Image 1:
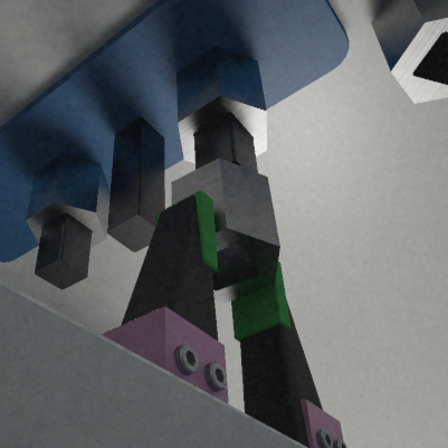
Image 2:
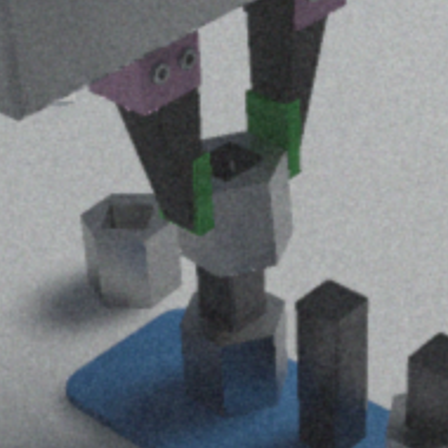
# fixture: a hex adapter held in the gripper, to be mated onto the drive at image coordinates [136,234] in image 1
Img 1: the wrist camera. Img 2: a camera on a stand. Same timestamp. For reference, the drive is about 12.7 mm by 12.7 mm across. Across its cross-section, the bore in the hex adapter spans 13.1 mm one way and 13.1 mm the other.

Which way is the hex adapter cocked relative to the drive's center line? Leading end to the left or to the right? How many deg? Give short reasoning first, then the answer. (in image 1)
Leading end at (218, 198)
20 mm back along its center line: (224, 256)
If it were straight, that would be at (223, 259)
The difference has a component of 0.3 px to the right
At about 4.14 px/mm, that's 0.3 / 4.14 = 0.1 mm
Its back end leans asin(0.1 / 20) = 0° that way
So: 0 degrees
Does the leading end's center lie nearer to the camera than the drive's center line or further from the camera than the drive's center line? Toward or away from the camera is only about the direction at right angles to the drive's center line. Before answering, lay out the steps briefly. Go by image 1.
Image 1: leading end at (218, 198), drive at (136, 234)
Image 2: leading end at (237, 244), drive at (331, 300)
Let g be the gap along the axis, d the offset away from image 1's camera, and s the offset to the right in image 1
s ≈ 23.2 mm
In image 1 it looks -10.2 mm out along the axis: 0.77 g + 0.64 d - 0.06 s = -10.2
In image 2 it looks -22.8 mm across the axis (right is positive): 0.97 d - 0.23 s = -22.8
Solving: g = 3.5 mm, d = -18.0 mm
So: Nearer
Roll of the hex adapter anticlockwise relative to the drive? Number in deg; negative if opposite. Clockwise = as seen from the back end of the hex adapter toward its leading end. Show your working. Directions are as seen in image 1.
Across its leading end, its midline runs from (176, 218) to (264, 177)
Matched to the drive, that would run from (179, 221) to (262, 174)
So it's rolled about 5° clockwise
So: -5
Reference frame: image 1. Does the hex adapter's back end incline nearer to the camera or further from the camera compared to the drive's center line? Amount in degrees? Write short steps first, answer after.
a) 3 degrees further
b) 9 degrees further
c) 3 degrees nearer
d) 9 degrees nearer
If it were straight, the hex adapter would be seen about 47° from end-on
It's seen about 44° from end-on
Its back end leans 47 - 44 = 3° nearer to the camera, so its leading end points further from the camera
So: c
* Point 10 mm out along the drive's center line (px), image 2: (331, 265)
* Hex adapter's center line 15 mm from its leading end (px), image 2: (231, 192)
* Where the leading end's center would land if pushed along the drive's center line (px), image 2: (238, 256)
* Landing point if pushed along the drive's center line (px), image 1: (218, 189)
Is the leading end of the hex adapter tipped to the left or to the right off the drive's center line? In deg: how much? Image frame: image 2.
Right, 3 degrees
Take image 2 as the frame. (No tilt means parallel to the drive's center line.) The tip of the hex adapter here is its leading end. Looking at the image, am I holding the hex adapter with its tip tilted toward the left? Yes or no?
No
